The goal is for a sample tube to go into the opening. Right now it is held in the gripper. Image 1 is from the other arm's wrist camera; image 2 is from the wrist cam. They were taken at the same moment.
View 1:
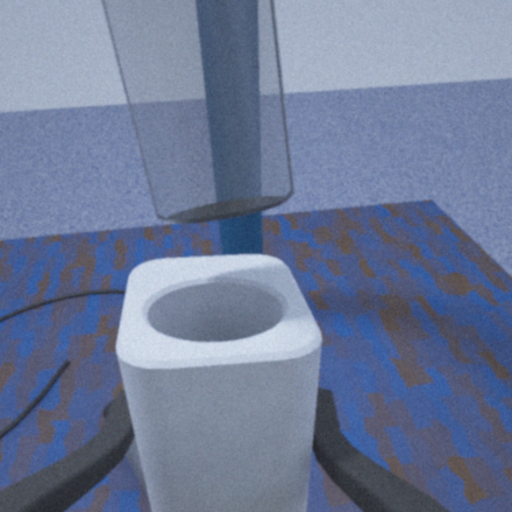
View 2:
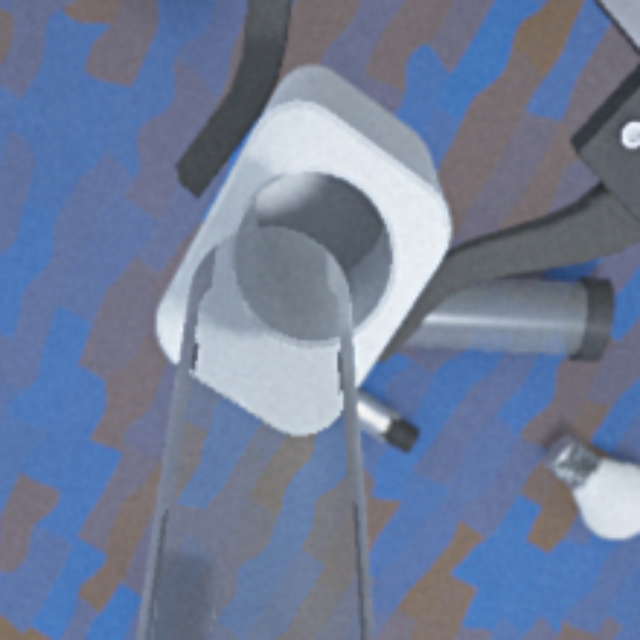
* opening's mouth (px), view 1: [215, 305]
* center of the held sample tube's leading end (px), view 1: [226, 208]
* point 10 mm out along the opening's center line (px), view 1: [212, 255]
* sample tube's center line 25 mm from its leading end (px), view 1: [196, 40]
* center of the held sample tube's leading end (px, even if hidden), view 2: [269, 307]
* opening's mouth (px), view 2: [312, 261]
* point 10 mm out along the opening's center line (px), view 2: [310, 274]
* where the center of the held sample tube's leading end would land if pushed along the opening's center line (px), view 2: [275, 283]
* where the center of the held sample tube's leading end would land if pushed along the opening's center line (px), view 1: [229, 291]
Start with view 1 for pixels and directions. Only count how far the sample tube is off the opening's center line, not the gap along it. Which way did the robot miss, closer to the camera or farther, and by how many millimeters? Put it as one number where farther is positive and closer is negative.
+7 mm
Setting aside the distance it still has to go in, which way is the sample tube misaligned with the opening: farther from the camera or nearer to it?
Farther
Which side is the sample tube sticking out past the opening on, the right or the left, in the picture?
right
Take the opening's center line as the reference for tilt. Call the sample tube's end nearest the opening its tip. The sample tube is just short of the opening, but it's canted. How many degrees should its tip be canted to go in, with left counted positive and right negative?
+8°
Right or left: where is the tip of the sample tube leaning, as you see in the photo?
right
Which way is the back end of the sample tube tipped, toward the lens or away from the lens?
Away from the lens
